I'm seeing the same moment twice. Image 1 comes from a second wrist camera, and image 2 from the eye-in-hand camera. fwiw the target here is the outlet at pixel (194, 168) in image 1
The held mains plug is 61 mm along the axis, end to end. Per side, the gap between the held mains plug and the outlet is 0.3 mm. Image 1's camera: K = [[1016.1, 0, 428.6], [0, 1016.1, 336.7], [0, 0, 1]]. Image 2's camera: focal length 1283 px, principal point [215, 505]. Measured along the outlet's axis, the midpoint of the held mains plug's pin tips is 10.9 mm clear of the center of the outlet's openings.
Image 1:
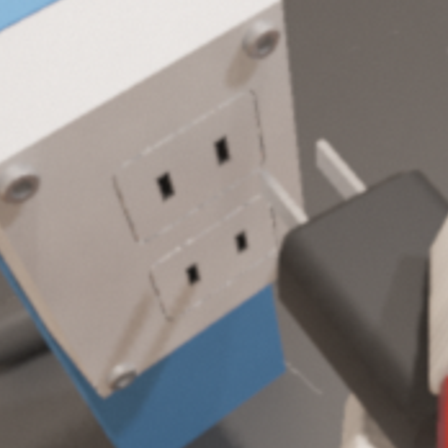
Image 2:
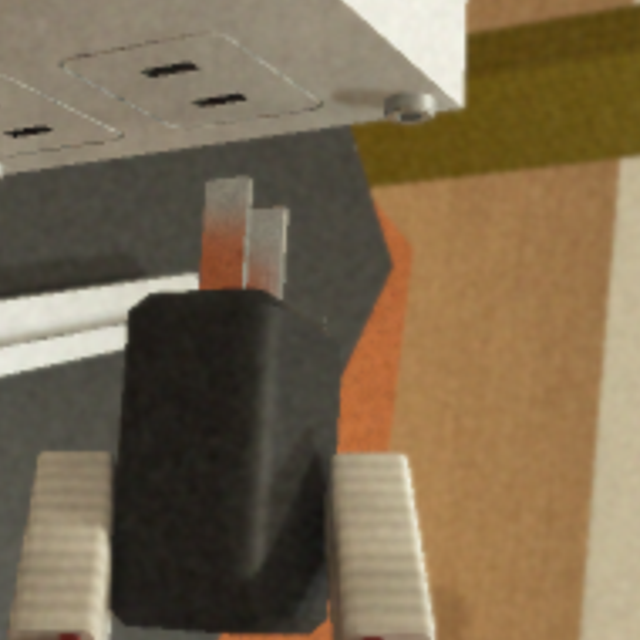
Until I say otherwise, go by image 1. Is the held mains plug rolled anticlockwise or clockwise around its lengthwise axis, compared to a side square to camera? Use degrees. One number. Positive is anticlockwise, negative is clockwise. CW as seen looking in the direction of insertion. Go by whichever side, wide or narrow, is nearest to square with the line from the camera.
-24
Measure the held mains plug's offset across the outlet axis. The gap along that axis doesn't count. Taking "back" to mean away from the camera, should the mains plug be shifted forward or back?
forward
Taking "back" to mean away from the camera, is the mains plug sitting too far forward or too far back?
too far back
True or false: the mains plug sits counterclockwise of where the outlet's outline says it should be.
False.
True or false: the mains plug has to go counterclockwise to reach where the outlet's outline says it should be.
True.
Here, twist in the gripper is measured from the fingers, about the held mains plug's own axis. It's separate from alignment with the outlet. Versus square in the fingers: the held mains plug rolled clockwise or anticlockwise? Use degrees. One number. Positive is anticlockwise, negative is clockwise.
+25
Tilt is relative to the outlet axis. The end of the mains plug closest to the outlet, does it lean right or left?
It leans right.
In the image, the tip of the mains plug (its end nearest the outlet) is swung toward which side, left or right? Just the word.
right
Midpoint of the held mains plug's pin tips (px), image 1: [290, 165]
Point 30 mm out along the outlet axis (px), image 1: [294, 277]
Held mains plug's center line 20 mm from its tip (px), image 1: [353, 239]
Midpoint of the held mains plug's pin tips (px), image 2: [248, 193]
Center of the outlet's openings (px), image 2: [195, 85]
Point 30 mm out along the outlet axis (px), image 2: [188, 314]
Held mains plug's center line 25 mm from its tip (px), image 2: [237, 370]
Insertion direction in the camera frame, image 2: [0.03, -1.00, 0.02]
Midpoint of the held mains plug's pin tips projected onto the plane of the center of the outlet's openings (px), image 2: [250, 116]
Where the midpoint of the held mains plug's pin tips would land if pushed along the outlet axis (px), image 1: [255, 128]
